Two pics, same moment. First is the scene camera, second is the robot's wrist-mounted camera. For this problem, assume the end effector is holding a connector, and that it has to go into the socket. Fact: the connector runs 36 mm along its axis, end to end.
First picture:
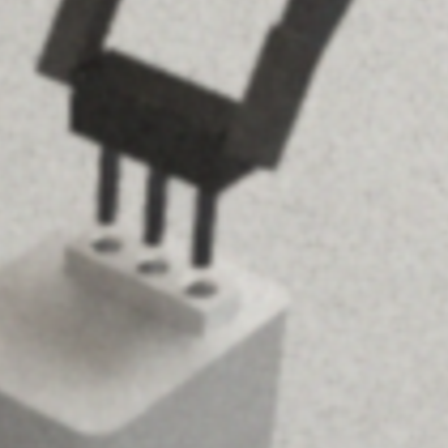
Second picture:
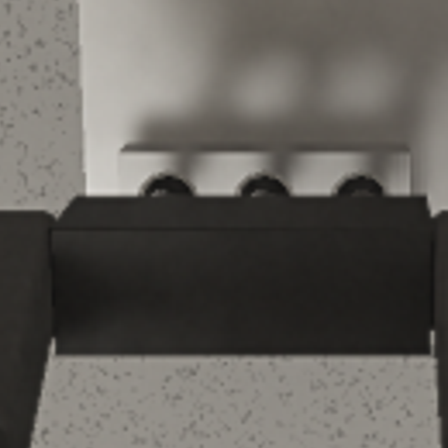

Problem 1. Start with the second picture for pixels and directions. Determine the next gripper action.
It's lined up and straight, so slide it straight in.

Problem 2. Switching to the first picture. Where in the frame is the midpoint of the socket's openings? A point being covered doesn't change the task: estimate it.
(152, 265)

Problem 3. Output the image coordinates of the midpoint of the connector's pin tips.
(152, 241)

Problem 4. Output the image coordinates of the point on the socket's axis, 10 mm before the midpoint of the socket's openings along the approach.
(155, 224)

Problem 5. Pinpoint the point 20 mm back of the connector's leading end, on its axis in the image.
(159, 157)

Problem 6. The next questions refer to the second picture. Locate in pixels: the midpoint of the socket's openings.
(264, 202)

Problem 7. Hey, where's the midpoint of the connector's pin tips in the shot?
(262, 209)

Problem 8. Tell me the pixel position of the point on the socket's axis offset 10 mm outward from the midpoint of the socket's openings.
(260, 221)

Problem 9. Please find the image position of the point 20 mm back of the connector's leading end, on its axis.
(252, 251)

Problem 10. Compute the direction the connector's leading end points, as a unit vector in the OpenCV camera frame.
[0.00, -0.23, 0.97]

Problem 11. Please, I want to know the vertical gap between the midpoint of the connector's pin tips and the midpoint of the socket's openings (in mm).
6.0

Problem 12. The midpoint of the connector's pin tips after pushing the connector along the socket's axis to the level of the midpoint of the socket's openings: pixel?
(265, 198)

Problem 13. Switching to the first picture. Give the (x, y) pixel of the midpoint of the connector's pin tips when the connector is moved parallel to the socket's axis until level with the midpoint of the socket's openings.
(150, 266)

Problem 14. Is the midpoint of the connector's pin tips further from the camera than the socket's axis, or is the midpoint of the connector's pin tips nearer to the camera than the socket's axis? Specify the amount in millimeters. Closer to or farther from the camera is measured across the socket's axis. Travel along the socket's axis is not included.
0.3 mm nearer
